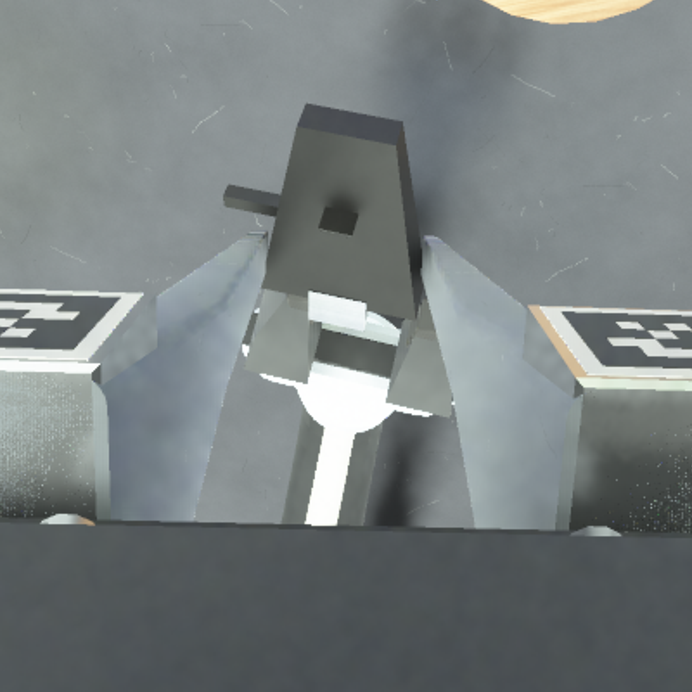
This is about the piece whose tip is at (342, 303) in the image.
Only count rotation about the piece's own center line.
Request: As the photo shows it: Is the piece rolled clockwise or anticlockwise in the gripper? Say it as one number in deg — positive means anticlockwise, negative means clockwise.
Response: -11.9
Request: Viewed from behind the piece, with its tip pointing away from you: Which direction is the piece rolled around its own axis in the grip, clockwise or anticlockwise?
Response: clockwise
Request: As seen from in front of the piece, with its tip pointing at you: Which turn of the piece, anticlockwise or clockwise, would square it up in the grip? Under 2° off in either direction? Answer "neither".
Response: clockwise
